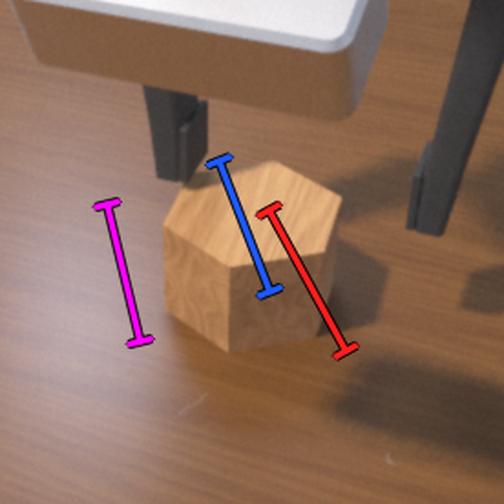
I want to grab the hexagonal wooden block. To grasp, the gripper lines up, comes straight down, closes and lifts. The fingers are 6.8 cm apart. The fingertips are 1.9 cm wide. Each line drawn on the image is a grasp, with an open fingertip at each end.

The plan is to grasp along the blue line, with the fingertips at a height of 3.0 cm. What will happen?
It's held firmly, and lifts cleanly.
